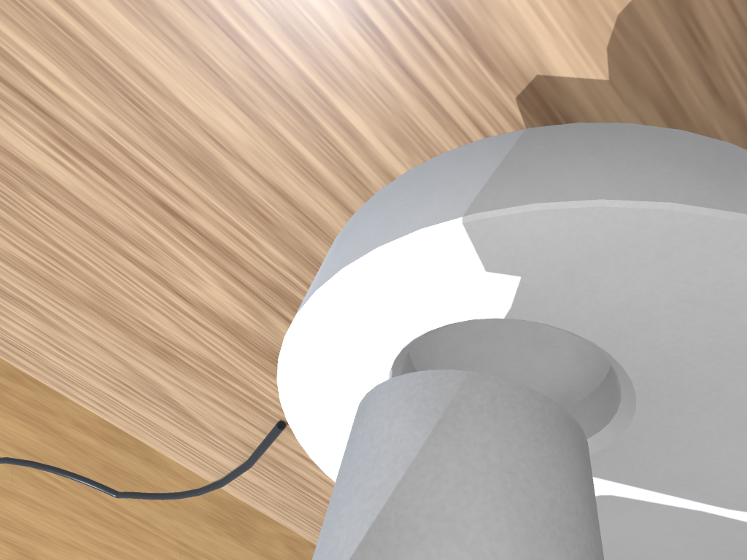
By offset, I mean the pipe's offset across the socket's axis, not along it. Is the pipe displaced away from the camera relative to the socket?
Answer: No

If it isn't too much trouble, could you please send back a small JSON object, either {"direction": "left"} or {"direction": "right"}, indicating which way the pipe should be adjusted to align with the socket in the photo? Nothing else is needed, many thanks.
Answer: {"direction": "right"}

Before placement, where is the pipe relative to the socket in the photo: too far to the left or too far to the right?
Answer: It's too far to the left.
